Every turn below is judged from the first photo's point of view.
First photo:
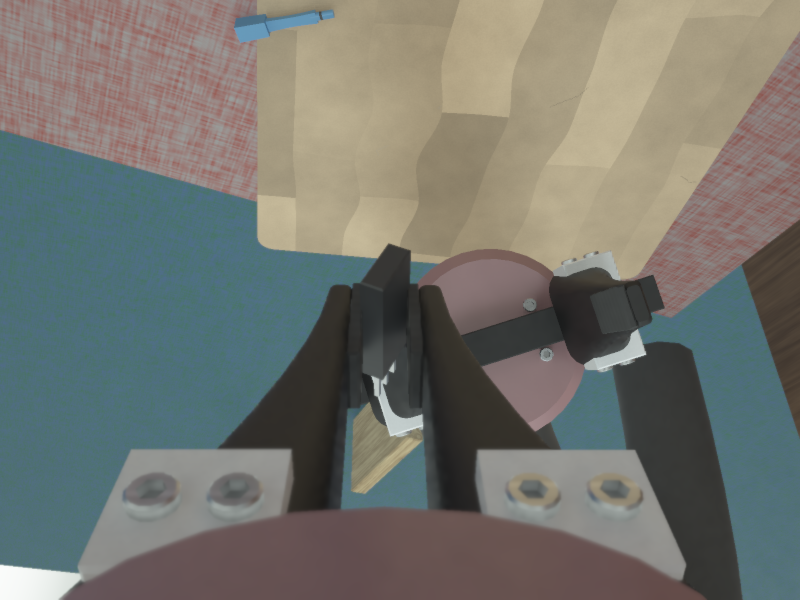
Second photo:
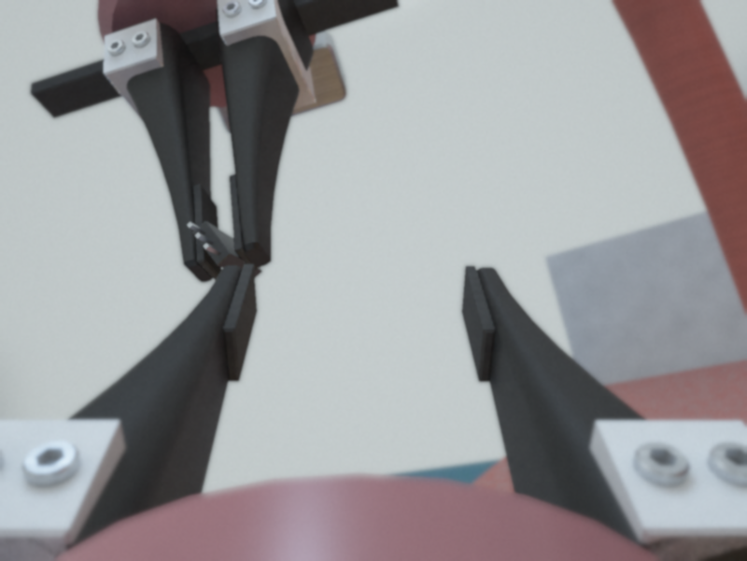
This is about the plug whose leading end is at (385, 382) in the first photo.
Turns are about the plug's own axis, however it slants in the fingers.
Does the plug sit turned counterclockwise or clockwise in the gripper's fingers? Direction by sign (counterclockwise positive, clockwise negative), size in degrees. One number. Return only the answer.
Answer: -26
